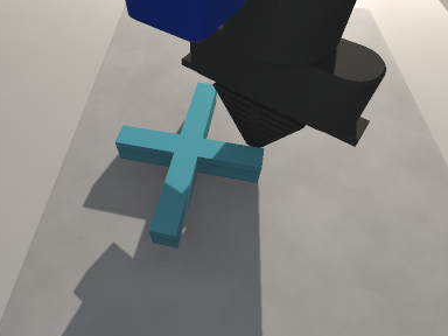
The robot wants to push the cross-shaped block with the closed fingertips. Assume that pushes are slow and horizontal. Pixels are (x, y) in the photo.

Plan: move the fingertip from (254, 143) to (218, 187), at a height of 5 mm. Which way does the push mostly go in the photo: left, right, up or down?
down

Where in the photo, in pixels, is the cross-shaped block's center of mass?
(189, 153)

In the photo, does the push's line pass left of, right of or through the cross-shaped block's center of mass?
Right of it

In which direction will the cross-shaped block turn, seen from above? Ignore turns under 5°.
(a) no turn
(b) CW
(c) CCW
b
